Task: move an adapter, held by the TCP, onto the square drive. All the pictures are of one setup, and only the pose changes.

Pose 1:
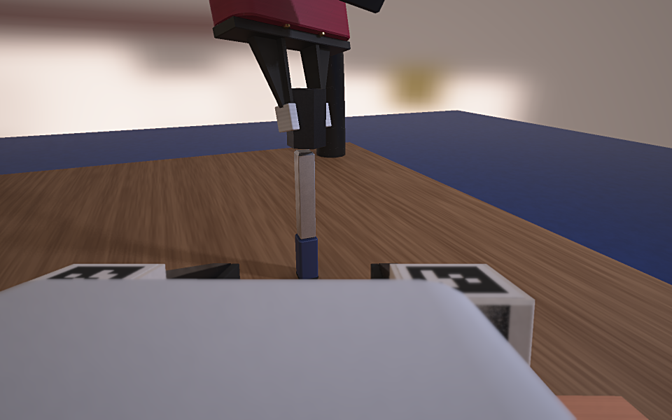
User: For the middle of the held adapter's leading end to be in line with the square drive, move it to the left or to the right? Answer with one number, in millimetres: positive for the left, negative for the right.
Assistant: +1.8
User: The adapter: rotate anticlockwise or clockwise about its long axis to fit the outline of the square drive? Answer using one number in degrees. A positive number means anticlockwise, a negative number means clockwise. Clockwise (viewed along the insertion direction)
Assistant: -5.3
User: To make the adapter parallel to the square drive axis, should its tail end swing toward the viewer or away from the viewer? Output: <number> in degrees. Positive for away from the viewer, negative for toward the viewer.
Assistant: -2.8
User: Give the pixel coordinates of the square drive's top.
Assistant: (304, 150)

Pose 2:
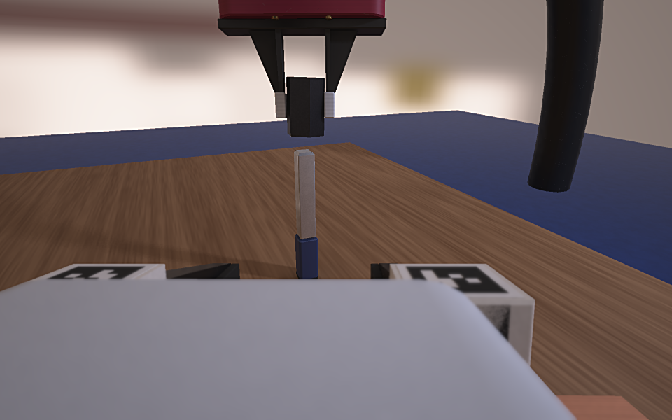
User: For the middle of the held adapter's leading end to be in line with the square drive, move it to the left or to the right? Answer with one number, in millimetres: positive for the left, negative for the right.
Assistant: +1.3
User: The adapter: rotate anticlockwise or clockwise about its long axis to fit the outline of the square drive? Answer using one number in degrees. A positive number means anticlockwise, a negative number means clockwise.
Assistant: +4.2
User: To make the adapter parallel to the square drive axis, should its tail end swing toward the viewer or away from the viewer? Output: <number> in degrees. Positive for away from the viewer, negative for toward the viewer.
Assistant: -3.3
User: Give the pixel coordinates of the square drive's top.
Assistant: (304, 150)

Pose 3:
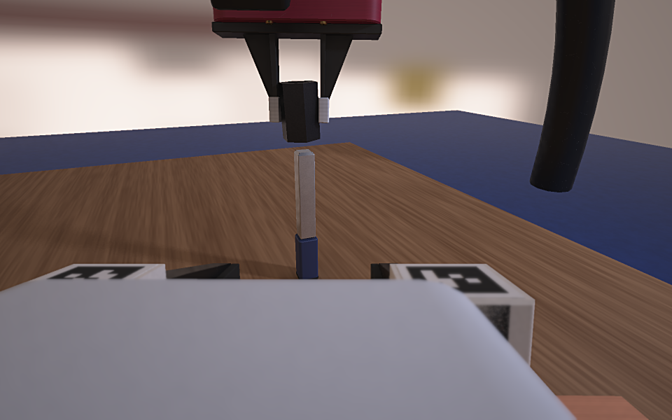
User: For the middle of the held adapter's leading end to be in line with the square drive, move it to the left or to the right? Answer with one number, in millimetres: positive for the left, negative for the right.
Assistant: -1.6
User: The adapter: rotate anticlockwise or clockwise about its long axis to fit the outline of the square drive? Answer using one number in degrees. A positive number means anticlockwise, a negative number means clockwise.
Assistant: +1.0
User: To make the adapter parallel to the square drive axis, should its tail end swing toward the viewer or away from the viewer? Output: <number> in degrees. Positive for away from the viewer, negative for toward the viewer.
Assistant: +0.5
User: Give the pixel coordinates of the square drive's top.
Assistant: (304, 150)

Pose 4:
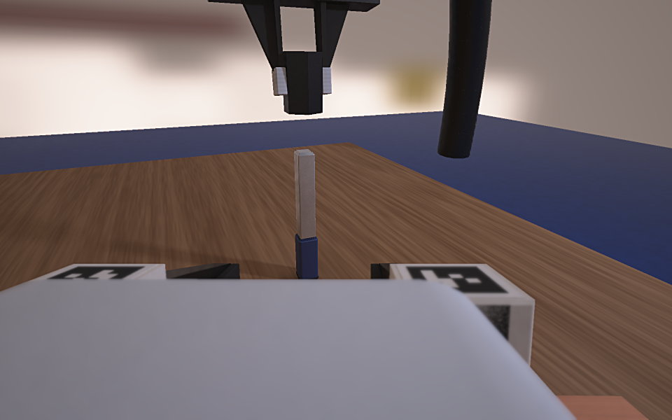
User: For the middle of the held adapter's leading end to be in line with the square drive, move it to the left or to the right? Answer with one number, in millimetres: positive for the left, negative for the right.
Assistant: 0.0
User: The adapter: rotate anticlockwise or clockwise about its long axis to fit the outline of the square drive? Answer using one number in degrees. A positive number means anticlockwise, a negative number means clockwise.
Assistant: 0.0
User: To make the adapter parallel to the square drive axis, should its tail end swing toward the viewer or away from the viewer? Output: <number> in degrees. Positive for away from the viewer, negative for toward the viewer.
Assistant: 0.0
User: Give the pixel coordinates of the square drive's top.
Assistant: (304, 150)

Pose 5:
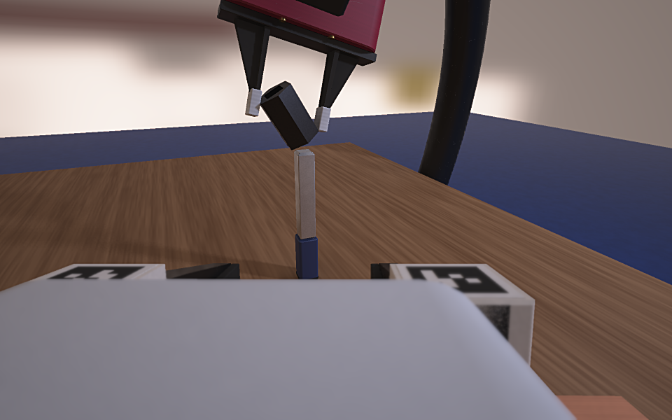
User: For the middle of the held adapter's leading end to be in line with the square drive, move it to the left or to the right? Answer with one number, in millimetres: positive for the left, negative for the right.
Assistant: -0.9
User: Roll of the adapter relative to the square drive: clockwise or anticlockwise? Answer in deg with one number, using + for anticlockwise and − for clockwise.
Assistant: 0.0
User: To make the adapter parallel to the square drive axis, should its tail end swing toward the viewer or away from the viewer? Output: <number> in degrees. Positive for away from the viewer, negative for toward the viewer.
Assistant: +13.8
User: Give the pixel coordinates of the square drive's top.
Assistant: (304, 150)

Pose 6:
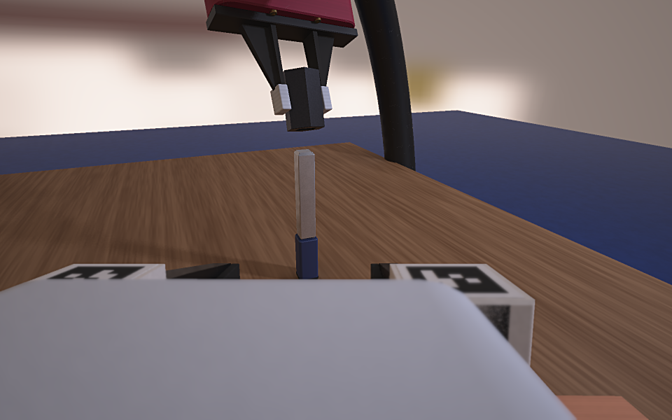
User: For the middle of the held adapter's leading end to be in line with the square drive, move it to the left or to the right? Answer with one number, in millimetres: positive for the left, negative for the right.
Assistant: +1.6
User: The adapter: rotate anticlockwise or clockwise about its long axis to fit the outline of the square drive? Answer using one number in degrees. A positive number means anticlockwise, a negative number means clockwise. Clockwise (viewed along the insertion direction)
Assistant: +0.8
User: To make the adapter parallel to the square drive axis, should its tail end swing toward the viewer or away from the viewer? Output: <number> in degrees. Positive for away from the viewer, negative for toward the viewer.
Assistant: -16.3
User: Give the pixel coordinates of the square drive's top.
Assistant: (304, 150)

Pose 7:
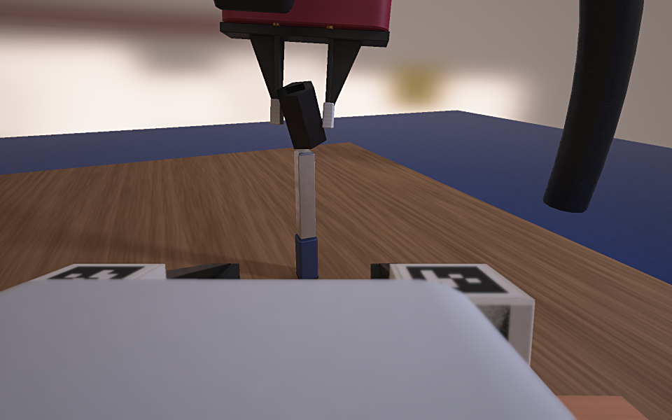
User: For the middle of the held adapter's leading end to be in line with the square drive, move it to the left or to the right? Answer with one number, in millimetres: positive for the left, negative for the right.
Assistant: +3.8
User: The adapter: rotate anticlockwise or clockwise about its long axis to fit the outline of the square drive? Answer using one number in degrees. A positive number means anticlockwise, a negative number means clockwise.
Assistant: +10.8
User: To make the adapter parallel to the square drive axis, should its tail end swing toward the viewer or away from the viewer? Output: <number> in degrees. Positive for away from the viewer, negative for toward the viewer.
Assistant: +14.9
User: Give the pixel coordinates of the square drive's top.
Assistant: (304, 150)

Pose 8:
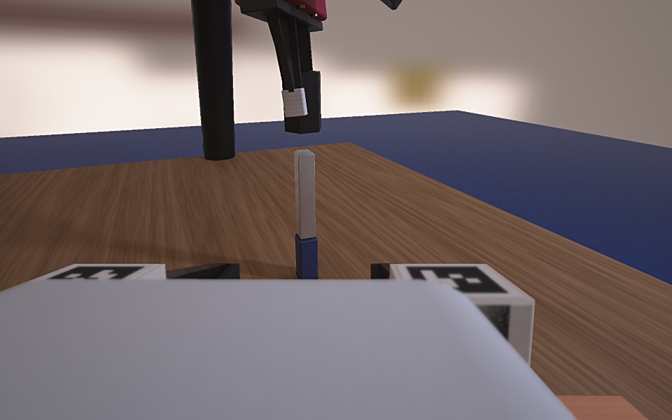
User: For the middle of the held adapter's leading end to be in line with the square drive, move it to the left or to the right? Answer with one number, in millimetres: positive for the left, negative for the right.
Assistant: 0.0
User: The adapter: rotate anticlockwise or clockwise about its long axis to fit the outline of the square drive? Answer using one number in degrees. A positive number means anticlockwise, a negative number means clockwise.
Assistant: -35.1
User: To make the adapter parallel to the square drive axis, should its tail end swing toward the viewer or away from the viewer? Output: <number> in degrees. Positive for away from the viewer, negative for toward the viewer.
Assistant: +1.4
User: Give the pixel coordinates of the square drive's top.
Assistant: (304, 150)
